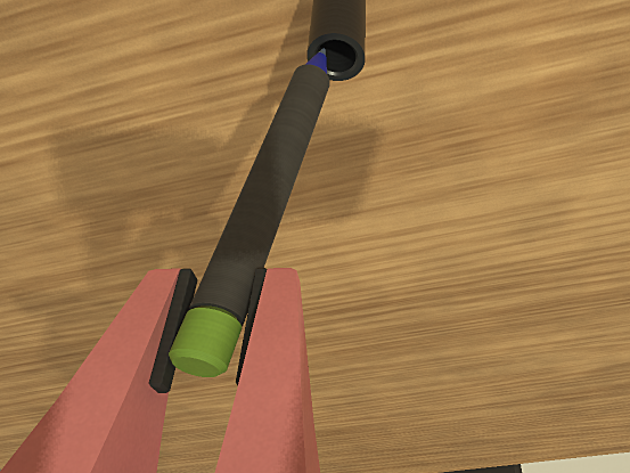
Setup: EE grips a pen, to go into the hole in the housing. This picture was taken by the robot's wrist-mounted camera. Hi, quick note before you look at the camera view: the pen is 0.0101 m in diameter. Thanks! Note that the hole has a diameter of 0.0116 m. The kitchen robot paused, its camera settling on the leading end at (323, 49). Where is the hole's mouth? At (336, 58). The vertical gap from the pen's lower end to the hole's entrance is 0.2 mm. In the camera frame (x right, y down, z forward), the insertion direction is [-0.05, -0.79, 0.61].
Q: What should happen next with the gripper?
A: Swing the pen's rear end 10.1 deg right, pivoting on its leading end. Move the pen 3.8 mm right and 2.6 mm away from the camera. Then slide it straight in.
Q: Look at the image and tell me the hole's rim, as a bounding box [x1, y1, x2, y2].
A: [316, 41, 355, 73]
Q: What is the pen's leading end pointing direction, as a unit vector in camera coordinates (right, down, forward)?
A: [0.12, -0.75, 0.65]
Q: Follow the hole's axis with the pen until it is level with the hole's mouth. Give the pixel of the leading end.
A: (323, 49)
